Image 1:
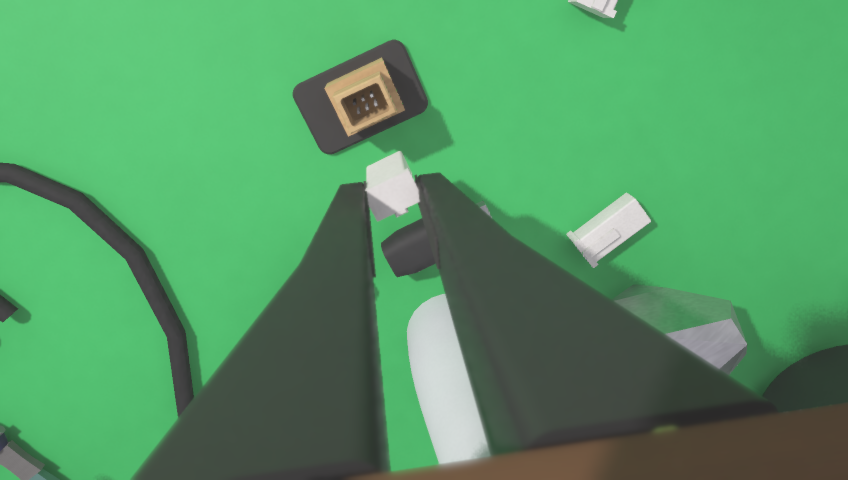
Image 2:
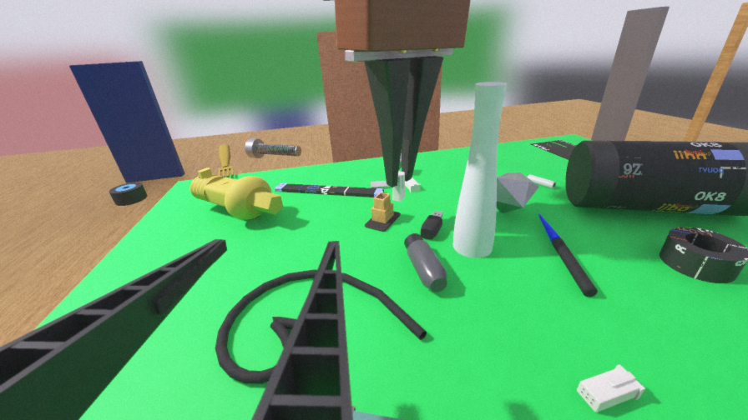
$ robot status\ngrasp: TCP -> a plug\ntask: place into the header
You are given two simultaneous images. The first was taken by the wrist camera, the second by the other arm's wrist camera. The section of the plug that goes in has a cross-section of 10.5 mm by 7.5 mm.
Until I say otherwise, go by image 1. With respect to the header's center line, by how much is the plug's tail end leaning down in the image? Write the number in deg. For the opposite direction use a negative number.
0

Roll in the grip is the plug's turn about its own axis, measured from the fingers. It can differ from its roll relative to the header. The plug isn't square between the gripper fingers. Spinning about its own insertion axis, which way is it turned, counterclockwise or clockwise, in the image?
counterclockwise

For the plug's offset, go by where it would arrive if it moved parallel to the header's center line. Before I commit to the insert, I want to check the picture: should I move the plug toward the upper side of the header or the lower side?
Move it toward the upper side in the picture.

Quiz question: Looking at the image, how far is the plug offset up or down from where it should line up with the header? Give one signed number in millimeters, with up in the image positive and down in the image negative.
-17 mm
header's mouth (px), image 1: x=365, y=105
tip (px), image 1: x=389, y=170
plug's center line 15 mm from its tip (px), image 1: x=391, y=186
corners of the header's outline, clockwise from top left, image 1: x=339, y=99, x=377, y=81, x=390, y=110, x=352, y=127
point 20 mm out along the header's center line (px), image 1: x=364, y=117
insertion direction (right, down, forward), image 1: [-0.08, -0.35, 0.93]
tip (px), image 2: x=398, y=198
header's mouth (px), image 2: x=381, y=196
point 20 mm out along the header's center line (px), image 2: x=380, y=176
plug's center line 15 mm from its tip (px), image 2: x=398, y=183
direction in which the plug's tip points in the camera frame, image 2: [0.05, 0.88, 0.47]
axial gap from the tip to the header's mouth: 1 mm
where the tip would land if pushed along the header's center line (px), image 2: x=399, y=200
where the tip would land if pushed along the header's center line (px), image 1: x=389, y=169

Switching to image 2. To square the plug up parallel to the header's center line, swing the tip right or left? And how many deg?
0°
